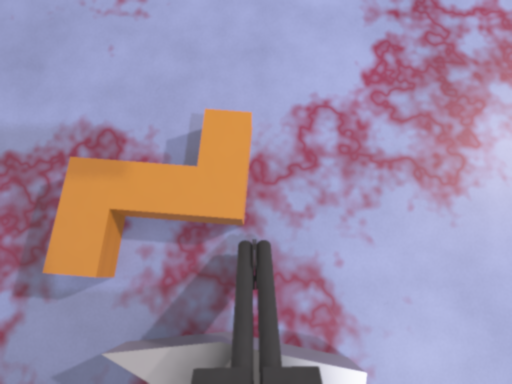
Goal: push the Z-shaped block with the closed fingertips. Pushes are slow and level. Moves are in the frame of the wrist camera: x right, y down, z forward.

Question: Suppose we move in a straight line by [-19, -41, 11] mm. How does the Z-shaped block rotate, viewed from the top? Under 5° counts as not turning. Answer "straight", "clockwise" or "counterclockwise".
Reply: counterclockwise
